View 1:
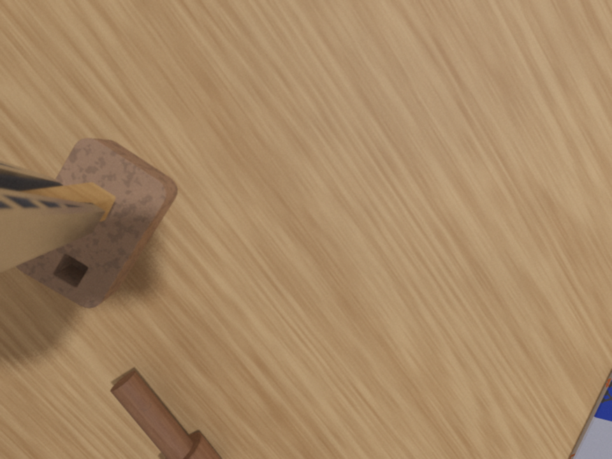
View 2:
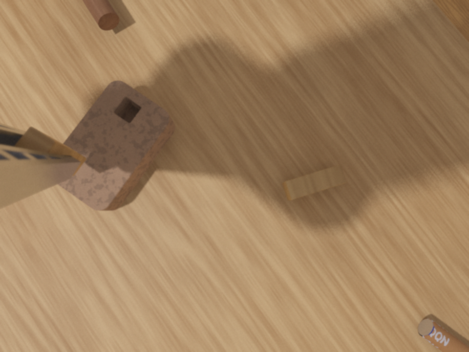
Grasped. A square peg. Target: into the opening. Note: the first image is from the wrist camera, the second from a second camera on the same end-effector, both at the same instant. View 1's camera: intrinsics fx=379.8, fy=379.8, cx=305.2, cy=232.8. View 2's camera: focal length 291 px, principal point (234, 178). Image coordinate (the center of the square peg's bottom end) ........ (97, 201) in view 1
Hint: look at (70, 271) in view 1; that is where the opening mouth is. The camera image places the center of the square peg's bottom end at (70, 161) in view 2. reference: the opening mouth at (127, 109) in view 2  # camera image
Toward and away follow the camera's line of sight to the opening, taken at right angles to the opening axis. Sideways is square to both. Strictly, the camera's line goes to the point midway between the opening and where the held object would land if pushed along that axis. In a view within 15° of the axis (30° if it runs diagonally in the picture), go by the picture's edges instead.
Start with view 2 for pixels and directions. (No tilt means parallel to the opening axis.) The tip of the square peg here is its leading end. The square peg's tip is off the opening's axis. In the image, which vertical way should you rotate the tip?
Up
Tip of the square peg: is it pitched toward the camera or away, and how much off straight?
Away, 5°
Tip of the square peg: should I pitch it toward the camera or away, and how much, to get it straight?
Toward, 5°
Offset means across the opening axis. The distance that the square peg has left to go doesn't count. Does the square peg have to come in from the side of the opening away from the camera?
Yes
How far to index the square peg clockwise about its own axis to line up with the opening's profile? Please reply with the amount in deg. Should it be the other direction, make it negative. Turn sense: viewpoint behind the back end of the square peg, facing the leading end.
+2
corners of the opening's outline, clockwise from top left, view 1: (64, 253), (88, 267), (75, 288), (51, 274)
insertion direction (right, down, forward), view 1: [-0.04, -0.20, 0.98]
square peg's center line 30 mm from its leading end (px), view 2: (36, 146)
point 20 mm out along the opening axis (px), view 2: (112, 94)
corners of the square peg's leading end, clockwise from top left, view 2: (67, 146), (87, 158), (73, 176), (53, 164)
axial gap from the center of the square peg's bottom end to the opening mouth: 13.6 mm
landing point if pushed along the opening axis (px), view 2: (84, 166)
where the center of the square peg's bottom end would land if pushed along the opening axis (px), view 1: (114, 197)
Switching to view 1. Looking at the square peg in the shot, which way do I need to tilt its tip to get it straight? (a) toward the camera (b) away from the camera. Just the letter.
b
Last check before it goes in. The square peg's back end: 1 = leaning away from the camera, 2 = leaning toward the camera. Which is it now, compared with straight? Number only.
1
